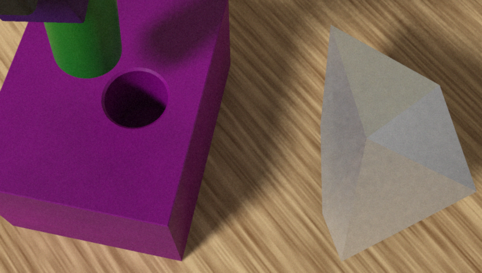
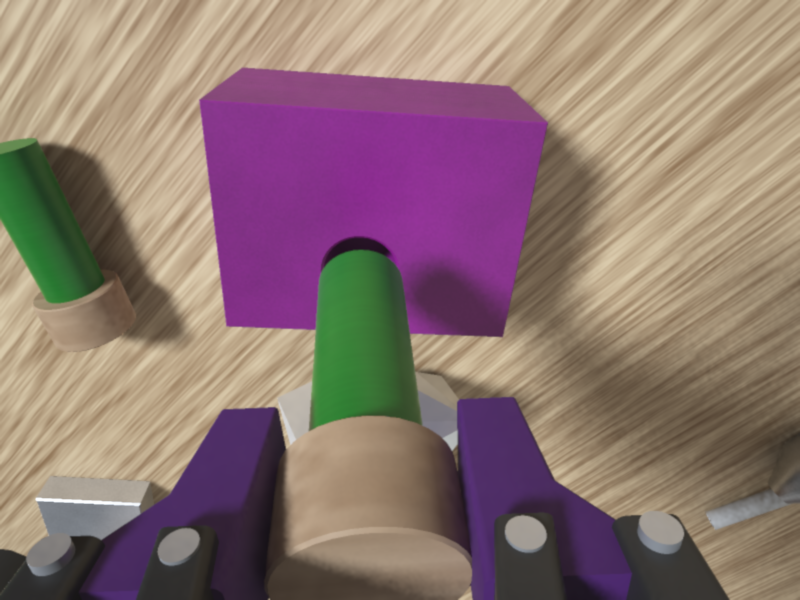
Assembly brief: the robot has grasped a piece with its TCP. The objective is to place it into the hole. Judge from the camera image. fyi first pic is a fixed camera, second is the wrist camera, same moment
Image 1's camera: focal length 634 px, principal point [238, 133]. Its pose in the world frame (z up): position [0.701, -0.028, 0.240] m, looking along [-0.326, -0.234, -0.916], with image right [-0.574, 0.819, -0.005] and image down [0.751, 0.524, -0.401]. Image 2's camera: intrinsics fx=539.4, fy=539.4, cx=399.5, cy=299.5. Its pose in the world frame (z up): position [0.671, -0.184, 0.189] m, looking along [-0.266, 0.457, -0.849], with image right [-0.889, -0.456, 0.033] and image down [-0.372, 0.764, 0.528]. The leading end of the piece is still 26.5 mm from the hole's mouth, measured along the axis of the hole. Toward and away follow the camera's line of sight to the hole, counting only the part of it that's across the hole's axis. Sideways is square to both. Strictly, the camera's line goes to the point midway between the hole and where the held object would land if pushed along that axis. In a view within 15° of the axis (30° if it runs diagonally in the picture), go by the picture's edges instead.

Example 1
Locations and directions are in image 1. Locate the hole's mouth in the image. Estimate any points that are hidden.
[135, 97]
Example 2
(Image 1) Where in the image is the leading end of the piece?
[87, 49]
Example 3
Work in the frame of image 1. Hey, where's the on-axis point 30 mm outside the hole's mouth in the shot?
[120, 51]
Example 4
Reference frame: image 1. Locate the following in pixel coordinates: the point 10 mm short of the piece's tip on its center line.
[84, 30]
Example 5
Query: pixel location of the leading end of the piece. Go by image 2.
[361, 285]
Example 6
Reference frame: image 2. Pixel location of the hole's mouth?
[360, 271]
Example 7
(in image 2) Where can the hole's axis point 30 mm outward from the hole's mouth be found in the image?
[356, 330]
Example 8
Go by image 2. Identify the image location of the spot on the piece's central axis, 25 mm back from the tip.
[363, 357]
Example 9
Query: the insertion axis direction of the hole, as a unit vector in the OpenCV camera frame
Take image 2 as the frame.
[-0.03, -0.53, 0.85]
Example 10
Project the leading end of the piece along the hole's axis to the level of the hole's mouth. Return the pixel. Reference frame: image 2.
[363, 238]
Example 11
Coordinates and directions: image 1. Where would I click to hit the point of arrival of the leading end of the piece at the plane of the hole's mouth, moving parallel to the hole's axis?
[105, 90]
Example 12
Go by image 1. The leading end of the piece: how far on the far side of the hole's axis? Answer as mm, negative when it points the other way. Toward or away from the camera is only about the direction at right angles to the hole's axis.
6.6
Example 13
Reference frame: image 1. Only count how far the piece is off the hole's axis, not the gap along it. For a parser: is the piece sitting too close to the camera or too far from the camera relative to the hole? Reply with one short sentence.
It is too far from the camera.
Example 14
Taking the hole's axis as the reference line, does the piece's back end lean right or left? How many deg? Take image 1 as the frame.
6° right
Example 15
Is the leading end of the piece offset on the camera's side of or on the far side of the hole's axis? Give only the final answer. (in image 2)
camera's side
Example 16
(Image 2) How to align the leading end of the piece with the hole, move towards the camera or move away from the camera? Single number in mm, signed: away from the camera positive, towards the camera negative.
10.9
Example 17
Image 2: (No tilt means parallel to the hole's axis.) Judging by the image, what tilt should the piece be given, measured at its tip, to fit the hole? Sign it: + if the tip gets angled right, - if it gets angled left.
3°
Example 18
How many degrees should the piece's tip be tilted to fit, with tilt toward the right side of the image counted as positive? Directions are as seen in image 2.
3°
